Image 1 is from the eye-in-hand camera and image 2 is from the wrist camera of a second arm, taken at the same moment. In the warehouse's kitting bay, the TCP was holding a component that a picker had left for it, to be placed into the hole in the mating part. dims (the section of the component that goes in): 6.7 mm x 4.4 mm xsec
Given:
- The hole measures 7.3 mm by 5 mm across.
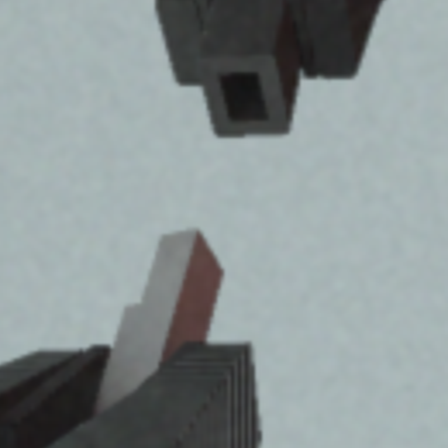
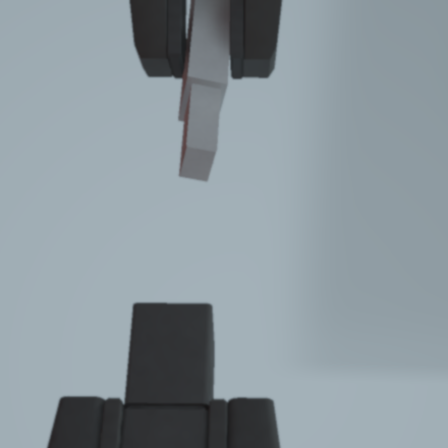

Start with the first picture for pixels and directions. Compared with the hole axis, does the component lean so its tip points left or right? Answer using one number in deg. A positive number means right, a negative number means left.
1

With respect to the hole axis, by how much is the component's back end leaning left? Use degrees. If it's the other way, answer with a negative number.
1

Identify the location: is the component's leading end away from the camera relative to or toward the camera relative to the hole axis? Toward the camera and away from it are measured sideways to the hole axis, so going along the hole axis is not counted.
away

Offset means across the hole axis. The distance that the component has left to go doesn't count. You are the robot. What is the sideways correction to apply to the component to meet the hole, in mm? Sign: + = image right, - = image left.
+1.3 mm

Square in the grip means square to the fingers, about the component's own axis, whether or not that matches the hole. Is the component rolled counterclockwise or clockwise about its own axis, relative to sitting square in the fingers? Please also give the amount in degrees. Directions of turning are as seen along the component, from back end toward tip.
counterclockwise, 13°

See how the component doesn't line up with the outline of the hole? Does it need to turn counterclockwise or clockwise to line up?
clockwise

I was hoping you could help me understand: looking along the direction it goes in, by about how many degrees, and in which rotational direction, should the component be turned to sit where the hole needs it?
13° clockwise
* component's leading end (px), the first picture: [193, 252]
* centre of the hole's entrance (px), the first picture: [243, 97]
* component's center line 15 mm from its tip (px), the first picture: [166, 348]
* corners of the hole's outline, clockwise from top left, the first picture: [217, 73], [258, 71], [269, 120], [229, 122]
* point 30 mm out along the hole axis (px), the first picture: [205, 258]
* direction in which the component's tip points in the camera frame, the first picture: [0.00, -0.70, 0.71]
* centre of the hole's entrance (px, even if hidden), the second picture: [175, 328]
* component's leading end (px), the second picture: [197, 164]
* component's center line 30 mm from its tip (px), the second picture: [208, 25]
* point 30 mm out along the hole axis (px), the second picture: [185, 151]
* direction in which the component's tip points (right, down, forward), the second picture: [-0.03, 0.88, -0.48]
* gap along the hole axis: 28.1 mm
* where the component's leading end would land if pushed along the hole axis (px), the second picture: [189, 331]
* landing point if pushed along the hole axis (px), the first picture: [230, 102]
